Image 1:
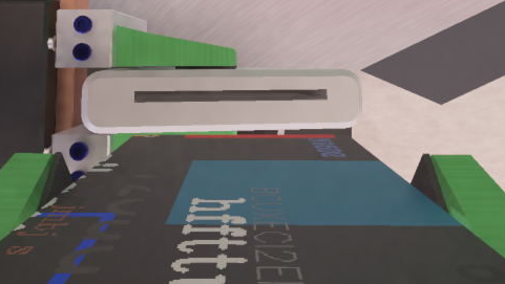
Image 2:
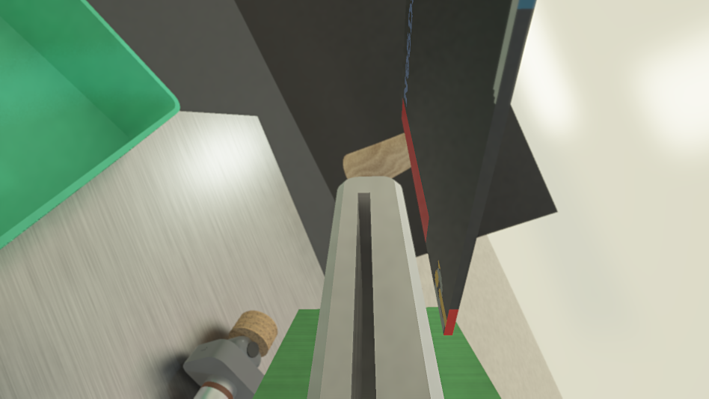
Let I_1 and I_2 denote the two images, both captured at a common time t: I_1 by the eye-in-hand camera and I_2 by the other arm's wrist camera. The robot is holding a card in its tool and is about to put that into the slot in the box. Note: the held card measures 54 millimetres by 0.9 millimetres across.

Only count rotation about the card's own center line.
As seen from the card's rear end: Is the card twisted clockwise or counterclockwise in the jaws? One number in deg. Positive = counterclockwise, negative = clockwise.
0.0
